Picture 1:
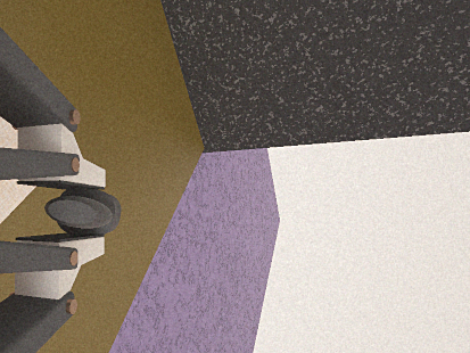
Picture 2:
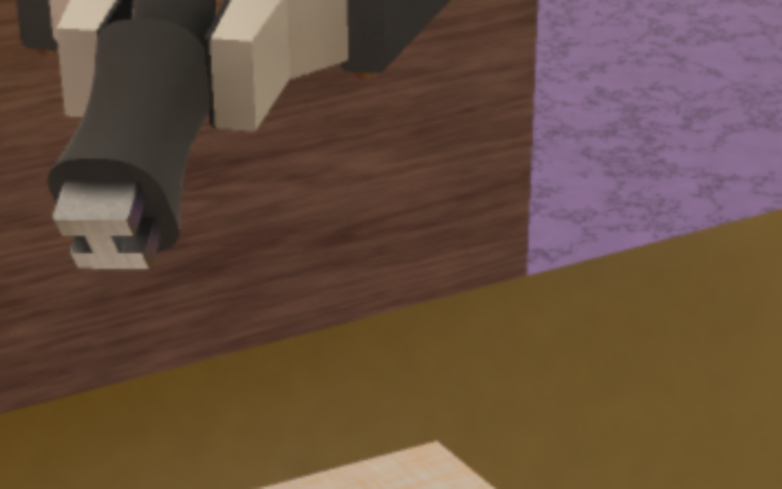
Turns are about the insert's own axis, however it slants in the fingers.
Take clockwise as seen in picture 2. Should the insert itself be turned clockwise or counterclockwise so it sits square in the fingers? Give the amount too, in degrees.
Clockwise, 8°
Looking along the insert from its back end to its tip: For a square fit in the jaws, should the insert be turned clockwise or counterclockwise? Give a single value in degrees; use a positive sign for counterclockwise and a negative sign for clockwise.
8
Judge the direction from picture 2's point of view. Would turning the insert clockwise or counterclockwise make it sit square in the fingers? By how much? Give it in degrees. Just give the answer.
Clockwise, 8°
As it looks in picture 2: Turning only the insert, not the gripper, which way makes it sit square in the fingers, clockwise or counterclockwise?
Clockwise
